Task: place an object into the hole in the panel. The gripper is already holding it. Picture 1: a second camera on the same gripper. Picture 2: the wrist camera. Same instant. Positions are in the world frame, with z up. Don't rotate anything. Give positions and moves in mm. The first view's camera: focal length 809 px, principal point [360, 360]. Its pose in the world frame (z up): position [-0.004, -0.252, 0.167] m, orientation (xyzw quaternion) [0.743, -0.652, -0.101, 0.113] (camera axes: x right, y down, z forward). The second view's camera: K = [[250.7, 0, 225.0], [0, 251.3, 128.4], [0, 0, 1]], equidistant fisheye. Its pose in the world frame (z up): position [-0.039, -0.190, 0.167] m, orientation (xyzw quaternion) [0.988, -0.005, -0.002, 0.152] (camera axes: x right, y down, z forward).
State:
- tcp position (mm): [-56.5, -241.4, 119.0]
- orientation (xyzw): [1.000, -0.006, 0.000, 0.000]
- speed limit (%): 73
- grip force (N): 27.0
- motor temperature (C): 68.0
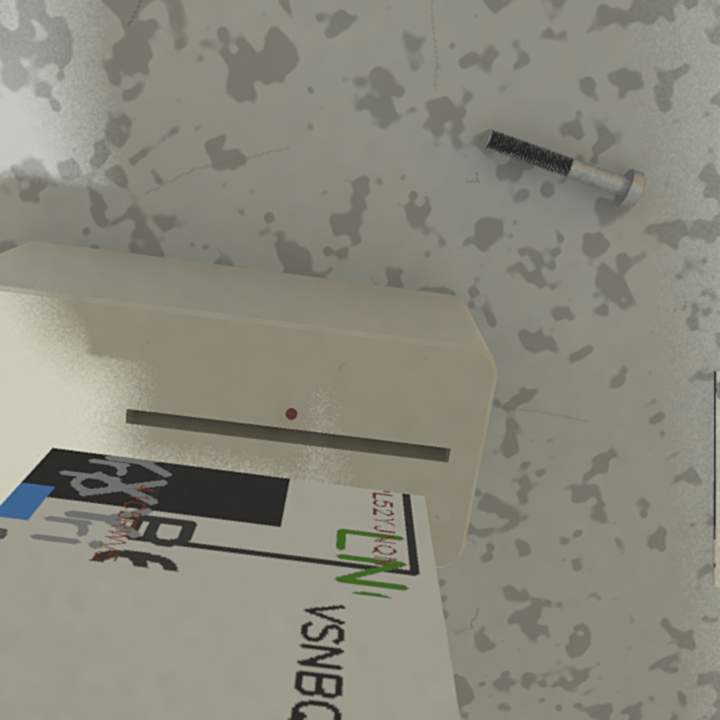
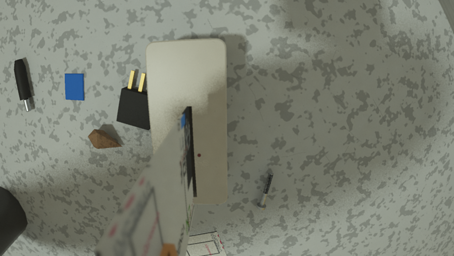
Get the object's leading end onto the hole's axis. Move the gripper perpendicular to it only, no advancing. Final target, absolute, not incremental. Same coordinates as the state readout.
[-58.9, -246.9, 119.0]
